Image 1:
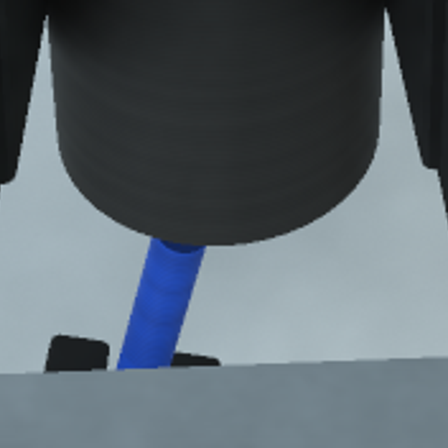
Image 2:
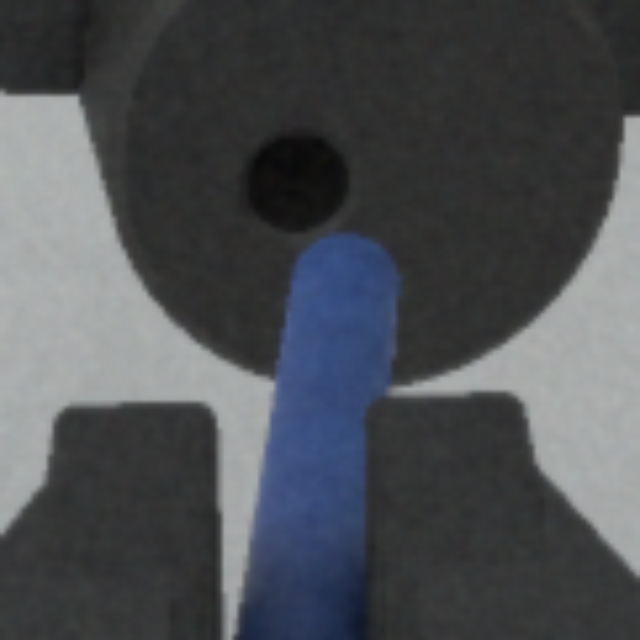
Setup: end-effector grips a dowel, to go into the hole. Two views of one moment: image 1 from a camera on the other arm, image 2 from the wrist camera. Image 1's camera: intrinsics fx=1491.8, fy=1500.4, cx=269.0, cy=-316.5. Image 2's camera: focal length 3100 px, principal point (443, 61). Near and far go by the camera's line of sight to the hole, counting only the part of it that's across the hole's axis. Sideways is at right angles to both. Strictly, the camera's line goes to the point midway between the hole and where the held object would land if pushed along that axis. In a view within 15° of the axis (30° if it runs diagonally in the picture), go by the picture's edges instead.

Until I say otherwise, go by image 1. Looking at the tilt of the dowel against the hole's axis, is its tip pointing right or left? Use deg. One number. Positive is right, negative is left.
11.8

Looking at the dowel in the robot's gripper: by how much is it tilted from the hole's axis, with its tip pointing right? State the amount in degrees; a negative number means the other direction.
11.8

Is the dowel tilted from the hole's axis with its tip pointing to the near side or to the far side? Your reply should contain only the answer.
near side

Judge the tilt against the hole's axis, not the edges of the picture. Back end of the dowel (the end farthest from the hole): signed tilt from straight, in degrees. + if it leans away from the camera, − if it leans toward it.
6.0°

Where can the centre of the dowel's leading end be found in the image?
(182, 229)

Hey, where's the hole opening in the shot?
(177, 110)

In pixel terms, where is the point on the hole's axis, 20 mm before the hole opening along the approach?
(183, 259)

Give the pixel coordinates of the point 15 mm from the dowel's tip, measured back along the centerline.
(156, 318)

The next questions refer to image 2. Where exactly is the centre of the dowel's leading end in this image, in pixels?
(345, 283)

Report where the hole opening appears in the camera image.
(299, 186)

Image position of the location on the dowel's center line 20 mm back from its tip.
(322, 465)

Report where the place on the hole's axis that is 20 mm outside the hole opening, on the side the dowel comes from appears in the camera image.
(358, 311)

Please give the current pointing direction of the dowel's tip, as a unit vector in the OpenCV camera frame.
[0.02, -0.36, 0.93]

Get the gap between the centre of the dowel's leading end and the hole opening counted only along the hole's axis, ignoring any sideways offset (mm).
15.8

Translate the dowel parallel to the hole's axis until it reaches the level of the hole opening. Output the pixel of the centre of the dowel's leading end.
(300, 187)

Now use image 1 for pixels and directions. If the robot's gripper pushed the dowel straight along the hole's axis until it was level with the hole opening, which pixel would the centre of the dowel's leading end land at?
(178, 110)
